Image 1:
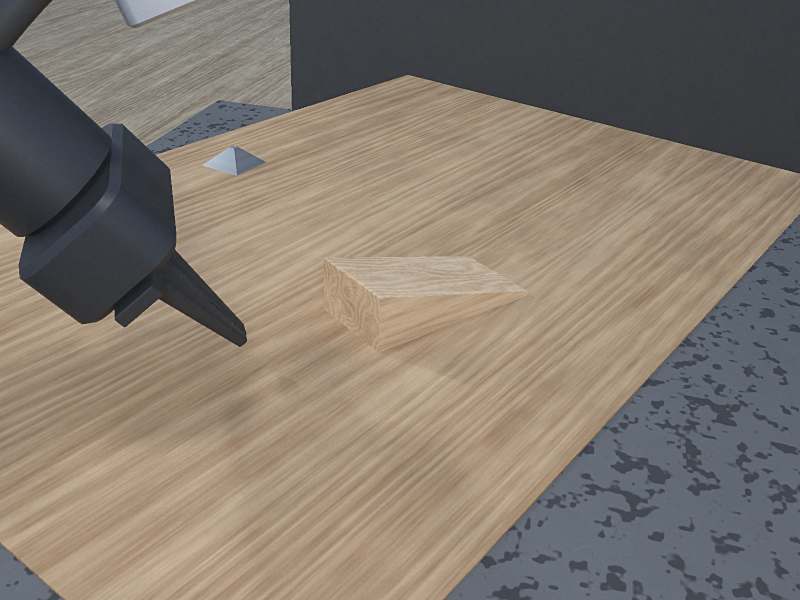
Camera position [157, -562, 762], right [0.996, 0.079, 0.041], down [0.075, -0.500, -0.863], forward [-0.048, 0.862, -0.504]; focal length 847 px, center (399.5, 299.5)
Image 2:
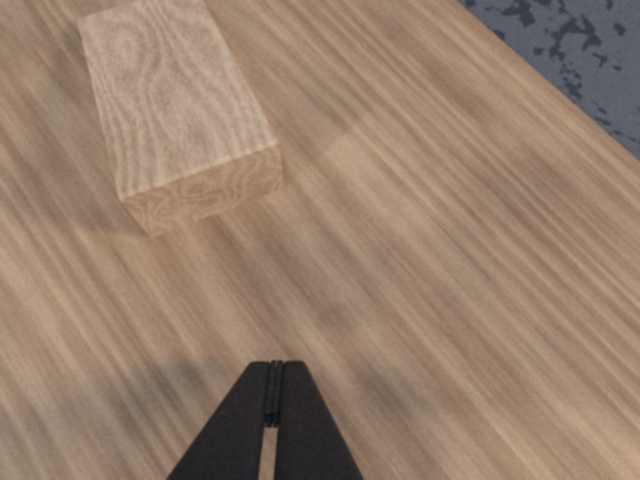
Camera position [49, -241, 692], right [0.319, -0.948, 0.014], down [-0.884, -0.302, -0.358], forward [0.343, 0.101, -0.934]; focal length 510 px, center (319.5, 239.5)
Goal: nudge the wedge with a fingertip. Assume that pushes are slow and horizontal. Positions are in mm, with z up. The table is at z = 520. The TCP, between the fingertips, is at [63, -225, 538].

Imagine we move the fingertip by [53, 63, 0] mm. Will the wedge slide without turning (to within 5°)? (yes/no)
no

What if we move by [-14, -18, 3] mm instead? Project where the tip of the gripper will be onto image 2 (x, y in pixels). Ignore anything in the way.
[318, 436]

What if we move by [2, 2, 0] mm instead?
[271, 359]

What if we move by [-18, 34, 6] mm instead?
[136, 387]
